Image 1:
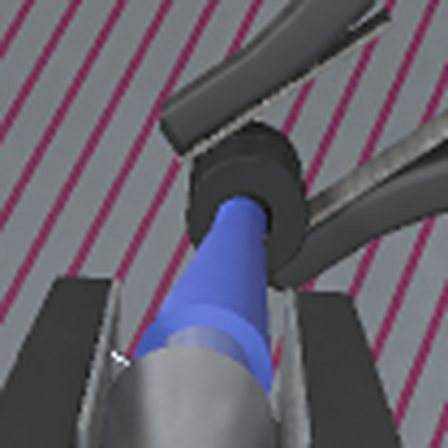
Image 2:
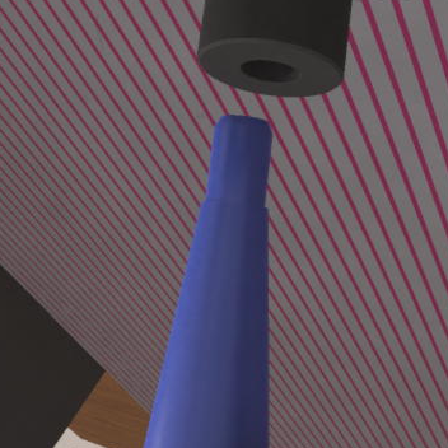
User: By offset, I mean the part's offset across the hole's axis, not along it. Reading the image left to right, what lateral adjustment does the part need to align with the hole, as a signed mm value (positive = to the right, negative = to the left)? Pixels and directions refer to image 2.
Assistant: +2.3 mm
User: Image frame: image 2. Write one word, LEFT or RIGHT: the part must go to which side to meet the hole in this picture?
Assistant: RIGHT
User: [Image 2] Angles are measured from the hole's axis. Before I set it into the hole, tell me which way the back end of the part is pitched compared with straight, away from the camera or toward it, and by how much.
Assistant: Away from the camera by 7°
